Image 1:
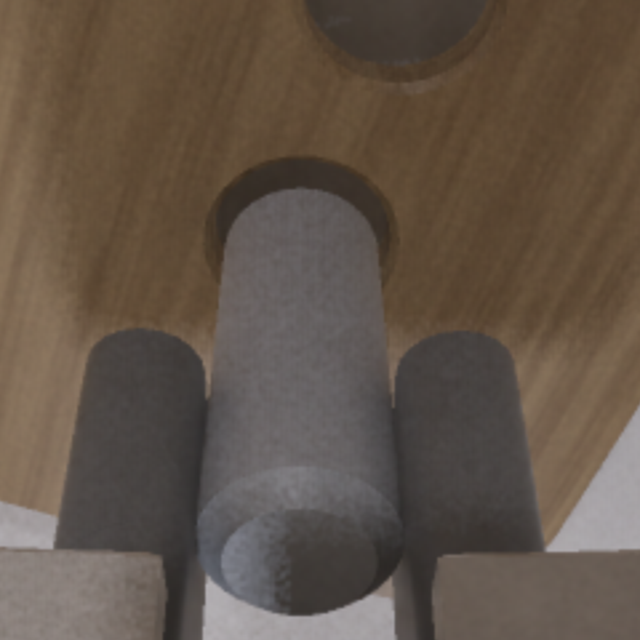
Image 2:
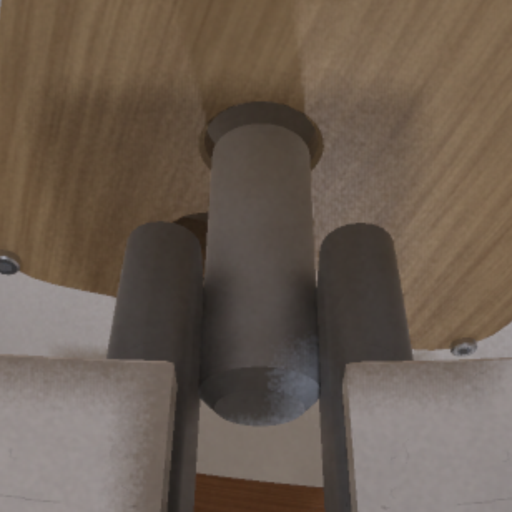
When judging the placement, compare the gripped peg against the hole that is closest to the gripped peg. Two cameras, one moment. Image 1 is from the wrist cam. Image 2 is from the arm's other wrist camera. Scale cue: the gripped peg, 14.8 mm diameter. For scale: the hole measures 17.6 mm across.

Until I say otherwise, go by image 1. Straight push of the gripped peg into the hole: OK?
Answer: Yes. It's lined up and straight, so push it straight in.

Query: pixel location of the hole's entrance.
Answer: [301, 243]

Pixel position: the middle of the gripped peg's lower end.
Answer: [301, 245]

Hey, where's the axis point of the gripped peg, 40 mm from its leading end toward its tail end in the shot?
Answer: [299, 535]

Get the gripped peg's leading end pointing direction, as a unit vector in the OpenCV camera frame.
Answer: [-0.01, -0.53, 0.85]

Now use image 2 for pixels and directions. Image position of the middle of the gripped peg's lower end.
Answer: [261, 148]

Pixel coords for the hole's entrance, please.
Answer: [261, 147]

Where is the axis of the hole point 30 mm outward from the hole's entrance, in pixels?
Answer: [260, 315]

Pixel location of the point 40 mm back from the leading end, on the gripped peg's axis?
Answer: [259, 387]

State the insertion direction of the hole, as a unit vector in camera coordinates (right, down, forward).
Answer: [0.00, -0.75, 0.66]

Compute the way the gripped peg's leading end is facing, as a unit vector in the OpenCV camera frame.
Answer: [0.00, -0.75, 0.66]

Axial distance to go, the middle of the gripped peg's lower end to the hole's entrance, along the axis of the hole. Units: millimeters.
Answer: 0.3 mm

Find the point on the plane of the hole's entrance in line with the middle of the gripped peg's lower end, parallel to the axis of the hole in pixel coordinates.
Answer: [261, 147]

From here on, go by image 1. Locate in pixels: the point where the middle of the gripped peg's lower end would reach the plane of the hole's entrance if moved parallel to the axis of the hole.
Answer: [301, 243]
